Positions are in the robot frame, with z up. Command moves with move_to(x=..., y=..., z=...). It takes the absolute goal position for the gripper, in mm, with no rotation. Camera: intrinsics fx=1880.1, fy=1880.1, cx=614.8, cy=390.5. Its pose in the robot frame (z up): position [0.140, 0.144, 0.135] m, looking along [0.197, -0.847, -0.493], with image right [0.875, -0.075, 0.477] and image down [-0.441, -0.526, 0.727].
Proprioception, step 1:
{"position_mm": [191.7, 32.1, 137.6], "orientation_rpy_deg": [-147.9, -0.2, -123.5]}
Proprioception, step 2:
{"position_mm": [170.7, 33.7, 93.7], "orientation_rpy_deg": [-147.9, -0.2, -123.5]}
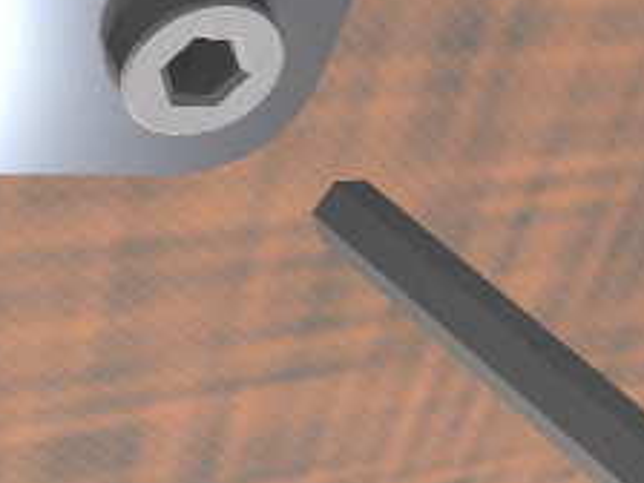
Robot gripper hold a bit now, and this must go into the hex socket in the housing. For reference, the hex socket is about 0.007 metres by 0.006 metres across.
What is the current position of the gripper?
[170.7, 33.7, 93.7]
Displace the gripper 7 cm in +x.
move_to(x=240.7, y=33.7, z=93.7)
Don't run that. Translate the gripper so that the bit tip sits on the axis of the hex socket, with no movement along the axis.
move_to(x=166.5, y=36.3, z=93.7)
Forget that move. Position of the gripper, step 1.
[191.7, 32.1, 137.6]
